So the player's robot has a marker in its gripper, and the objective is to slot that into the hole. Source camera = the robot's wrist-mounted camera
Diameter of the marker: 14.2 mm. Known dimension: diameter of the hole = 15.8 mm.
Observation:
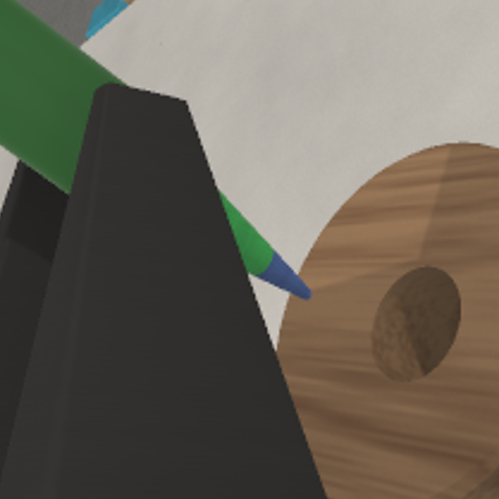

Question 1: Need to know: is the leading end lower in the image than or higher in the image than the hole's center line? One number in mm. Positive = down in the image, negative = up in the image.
3.7
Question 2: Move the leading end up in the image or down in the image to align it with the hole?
Up
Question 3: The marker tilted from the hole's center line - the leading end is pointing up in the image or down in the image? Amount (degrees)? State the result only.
Down, 6°
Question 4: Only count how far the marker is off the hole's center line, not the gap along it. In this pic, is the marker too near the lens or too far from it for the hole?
Too near
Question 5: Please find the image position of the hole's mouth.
(414, 322)
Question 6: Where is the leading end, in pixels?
(307, 295)
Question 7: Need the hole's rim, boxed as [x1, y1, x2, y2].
[371, 267, 460, 382]
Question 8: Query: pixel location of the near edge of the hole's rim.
(452, 343)
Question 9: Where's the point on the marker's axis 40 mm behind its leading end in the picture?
(61, 111)
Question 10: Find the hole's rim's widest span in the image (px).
120 px
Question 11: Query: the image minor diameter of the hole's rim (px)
82 px
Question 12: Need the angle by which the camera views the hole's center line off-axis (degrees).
50°
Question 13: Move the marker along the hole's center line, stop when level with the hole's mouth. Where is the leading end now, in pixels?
(412, 354)
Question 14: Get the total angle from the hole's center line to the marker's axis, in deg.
6°
